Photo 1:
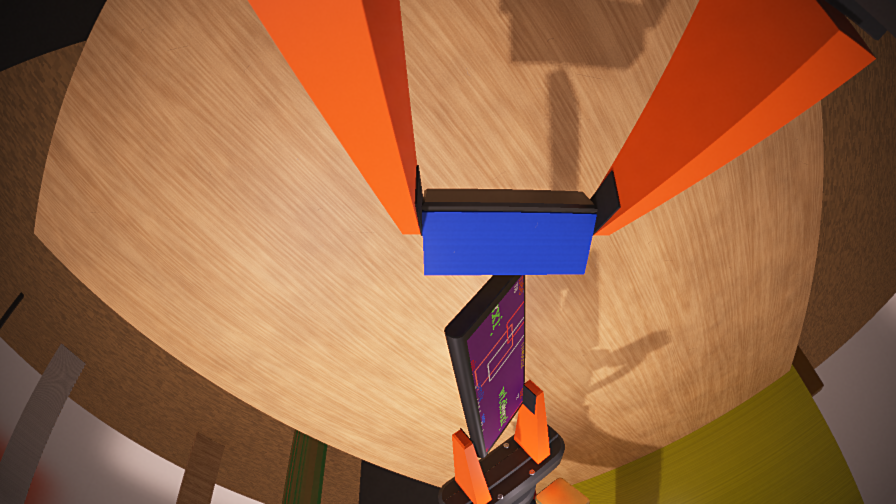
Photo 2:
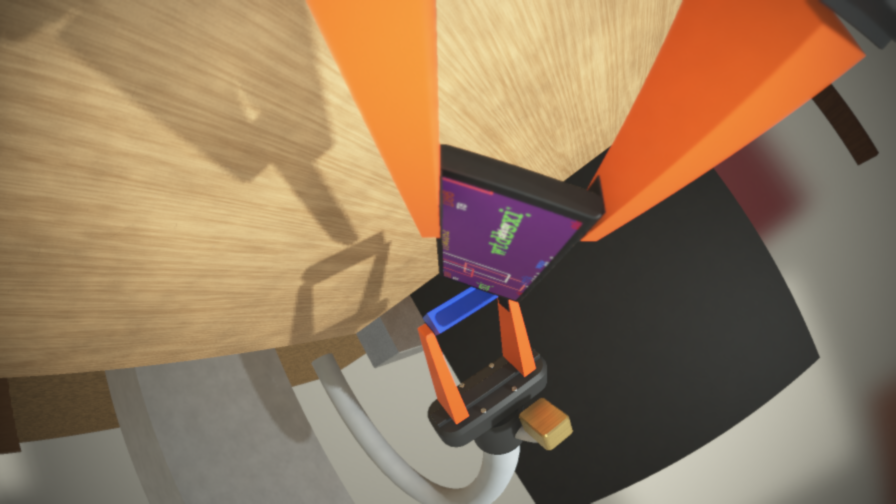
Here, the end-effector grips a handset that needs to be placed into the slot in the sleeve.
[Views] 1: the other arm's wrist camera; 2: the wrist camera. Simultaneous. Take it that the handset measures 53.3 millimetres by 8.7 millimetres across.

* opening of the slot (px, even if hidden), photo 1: (504, 264)
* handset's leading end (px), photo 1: (488, 292)
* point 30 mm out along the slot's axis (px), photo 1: (498, 324)
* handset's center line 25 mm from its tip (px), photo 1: (491, 331)
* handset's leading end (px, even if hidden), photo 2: (481, 283)
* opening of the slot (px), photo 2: (472, 299)
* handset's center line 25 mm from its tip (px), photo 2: (485, 272)
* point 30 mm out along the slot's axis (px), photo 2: (485, 290)
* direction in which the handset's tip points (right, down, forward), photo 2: [0.00, 0.32, 0.95]
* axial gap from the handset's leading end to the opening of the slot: 16.8 mm
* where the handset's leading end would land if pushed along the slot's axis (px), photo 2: (474, 289)
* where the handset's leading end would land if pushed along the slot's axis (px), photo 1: (490, 257)
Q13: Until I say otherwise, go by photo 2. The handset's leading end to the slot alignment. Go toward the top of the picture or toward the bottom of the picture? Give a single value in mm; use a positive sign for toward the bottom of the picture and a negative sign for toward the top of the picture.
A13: 6.9
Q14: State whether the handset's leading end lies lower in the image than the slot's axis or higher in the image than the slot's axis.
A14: higher
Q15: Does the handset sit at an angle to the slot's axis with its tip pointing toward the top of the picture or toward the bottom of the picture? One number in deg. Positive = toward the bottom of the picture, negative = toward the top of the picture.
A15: 1
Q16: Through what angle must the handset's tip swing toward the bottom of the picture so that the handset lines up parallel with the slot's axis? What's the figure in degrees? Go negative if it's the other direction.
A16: -1
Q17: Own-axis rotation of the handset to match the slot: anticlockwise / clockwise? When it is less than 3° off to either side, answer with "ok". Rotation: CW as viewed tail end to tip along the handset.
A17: anticlockwise
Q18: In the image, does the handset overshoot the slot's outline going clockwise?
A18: Yes.
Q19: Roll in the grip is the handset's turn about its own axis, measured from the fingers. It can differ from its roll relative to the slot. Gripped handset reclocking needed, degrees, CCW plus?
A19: +19°
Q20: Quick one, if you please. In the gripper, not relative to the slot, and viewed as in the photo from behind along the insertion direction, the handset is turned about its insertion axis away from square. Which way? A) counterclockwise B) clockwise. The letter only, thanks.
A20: B
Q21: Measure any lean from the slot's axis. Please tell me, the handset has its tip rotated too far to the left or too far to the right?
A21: Too far to the right.
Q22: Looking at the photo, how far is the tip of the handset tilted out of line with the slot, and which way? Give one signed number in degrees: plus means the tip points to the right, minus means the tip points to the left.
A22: 11°
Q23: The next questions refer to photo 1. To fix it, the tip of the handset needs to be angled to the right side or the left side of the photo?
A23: It needs to be angled to the right side.
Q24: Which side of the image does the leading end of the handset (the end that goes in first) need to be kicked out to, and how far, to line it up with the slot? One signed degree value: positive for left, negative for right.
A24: -7°
